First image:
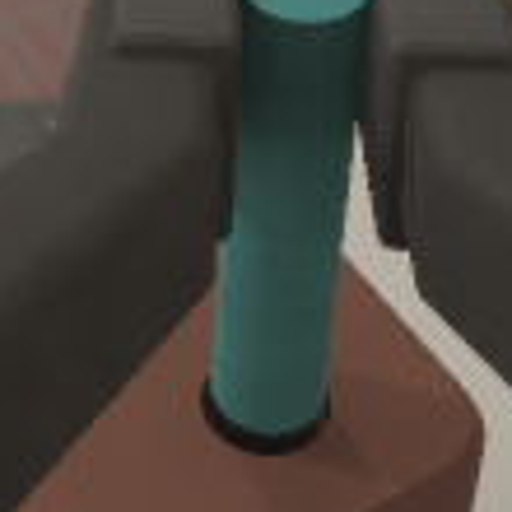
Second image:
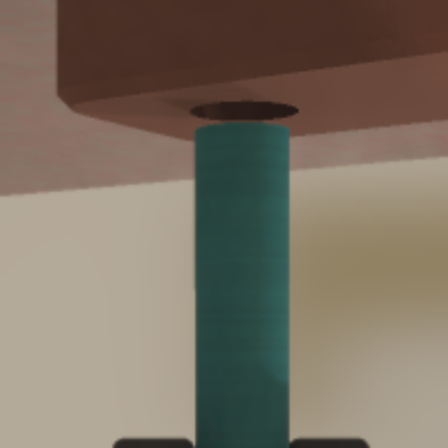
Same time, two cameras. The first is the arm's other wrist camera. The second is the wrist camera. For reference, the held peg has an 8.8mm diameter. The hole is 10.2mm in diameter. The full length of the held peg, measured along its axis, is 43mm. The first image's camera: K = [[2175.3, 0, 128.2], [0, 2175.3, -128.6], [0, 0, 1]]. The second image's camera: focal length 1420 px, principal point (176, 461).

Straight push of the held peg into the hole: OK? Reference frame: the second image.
Yes. It's lined up and straight, so guide it straight in.
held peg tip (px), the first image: (268, 386)
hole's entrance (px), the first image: (265, 400)
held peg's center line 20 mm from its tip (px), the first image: (283, 215)
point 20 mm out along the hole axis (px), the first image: (280, 231)
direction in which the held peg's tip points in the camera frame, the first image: [-0.01, 0.77, 0.64]
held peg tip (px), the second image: (242, 130)
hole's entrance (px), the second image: (243, 111)
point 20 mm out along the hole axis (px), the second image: (243, 329)
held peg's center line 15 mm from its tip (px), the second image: (242, 294)
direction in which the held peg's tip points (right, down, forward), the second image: [0.00, -1.00, -0.06]
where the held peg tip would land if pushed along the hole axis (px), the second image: (242, 111)
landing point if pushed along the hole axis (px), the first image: (267, 400)
